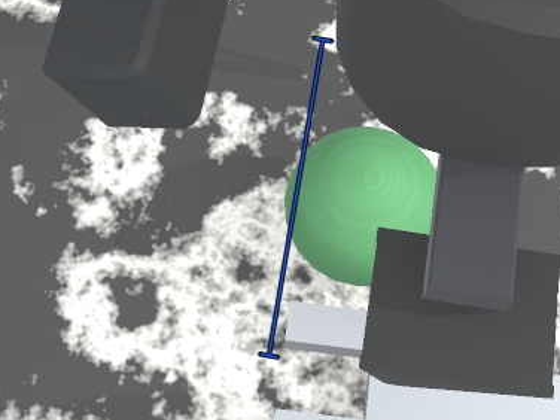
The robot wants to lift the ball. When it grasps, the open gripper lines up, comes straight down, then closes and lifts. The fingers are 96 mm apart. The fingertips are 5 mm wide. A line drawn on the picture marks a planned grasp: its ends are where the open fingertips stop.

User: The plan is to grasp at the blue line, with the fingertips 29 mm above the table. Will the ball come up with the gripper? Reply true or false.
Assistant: false
